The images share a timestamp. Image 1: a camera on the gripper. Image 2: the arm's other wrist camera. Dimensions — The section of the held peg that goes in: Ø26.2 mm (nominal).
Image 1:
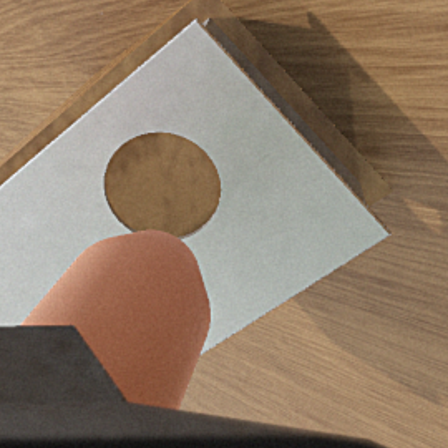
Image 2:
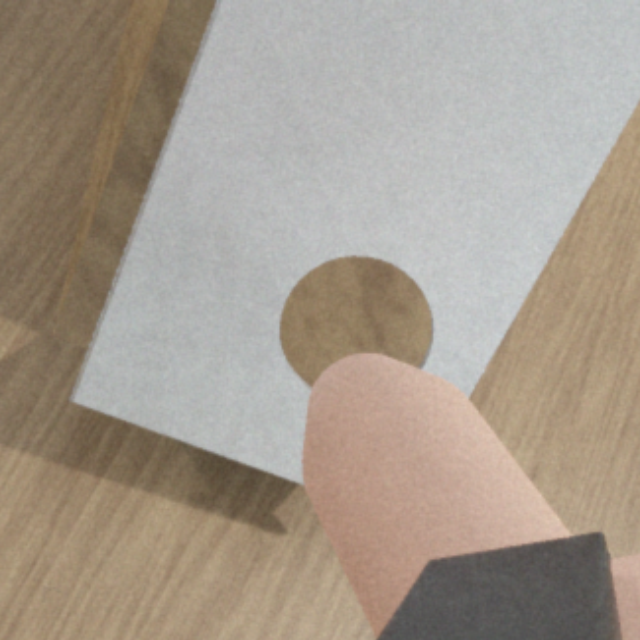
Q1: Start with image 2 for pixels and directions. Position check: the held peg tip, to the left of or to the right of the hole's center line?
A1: left
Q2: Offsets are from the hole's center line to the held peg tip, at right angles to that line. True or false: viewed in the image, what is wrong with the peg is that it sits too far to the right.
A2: False
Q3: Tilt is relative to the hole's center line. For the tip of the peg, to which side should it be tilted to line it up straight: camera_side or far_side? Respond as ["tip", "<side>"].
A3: ["tip", "far_side"]
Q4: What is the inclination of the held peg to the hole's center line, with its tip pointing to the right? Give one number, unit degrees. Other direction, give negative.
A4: -6
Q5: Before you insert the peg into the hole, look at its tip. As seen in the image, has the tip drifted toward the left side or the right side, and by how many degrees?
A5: The left side, 6 degrees
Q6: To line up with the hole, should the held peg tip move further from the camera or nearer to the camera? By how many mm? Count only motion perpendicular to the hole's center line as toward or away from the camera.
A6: further, 5 mm
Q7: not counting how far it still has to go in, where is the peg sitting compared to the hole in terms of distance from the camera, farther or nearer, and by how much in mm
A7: nearer, 5 mm
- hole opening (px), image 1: (161, 187)
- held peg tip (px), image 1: (155, 271)
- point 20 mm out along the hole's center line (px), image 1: (148, 220)
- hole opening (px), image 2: (358, 333)
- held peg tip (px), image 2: (364, 407)
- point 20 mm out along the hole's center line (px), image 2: (380, 386)
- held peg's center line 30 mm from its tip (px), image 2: (428, 513)
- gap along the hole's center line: 33 mm
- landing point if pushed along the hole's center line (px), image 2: (329, 314)
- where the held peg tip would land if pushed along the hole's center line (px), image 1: (175, 208)
